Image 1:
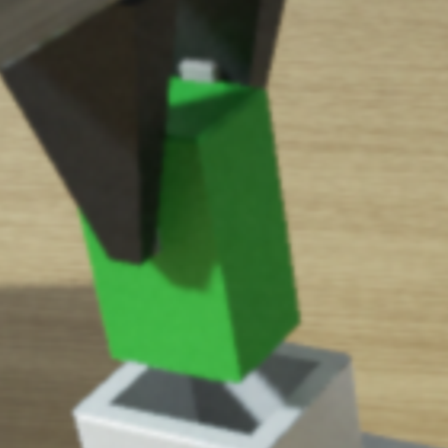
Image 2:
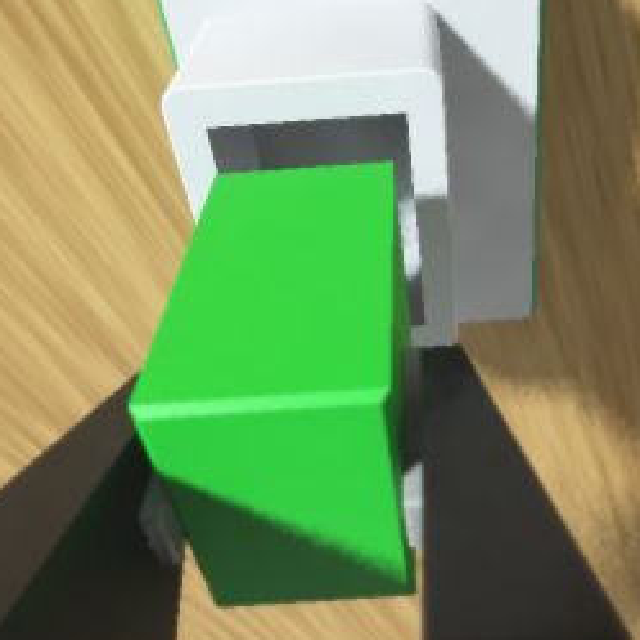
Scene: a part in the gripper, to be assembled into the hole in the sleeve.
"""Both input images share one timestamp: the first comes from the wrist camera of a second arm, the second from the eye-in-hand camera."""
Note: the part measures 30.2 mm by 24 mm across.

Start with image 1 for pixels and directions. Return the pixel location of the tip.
(208, 344)
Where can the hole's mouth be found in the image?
(214, 383)
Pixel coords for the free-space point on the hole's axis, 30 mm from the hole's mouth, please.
(189, 252)
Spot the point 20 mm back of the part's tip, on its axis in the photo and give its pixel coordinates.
(191, 255)
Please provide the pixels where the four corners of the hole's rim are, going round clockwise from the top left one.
(105, 404), (181, 335), (321, 362), (251, 436)
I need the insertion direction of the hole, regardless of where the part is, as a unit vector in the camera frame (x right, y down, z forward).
[0.10, 0.79, 0.60]
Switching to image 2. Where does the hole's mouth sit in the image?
(326, 236)
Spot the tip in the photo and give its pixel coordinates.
(323, 268)
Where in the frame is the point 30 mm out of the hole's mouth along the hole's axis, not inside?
(311, 348)
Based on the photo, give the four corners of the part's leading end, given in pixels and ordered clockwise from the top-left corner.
(224, 178), (387, 165), (407, 343), (270, 353)
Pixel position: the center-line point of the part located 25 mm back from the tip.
(310, 369)
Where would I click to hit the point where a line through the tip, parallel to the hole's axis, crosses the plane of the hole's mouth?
(327, 237)
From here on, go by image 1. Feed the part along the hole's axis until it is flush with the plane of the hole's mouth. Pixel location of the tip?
(215, 383)
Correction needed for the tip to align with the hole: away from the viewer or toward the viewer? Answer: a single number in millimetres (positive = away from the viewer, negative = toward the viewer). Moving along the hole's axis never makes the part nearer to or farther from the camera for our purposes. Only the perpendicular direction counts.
0.0
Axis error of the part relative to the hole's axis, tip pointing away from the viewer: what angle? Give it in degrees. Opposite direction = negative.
0.1
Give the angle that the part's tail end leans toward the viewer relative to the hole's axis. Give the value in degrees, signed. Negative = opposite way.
0.1
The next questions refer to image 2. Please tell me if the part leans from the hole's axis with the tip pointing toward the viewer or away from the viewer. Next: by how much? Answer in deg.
0.0°
